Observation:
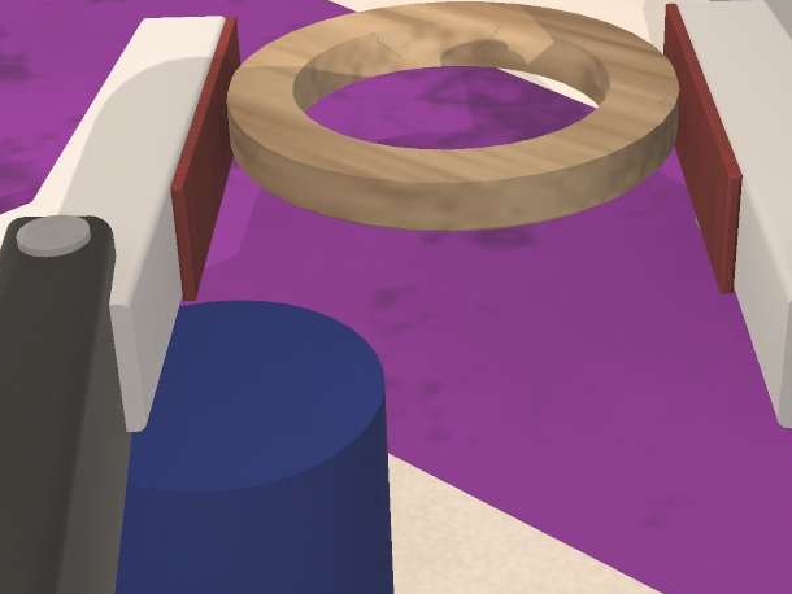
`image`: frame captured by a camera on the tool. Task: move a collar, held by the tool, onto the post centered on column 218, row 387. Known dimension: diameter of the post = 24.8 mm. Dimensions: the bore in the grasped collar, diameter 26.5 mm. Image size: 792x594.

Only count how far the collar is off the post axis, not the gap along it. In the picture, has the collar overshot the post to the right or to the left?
It has overshot to the right.

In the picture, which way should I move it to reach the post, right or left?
left

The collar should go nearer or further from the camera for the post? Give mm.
Nearer, 24 mm.

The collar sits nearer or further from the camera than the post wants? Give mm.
Further, 24 mm.
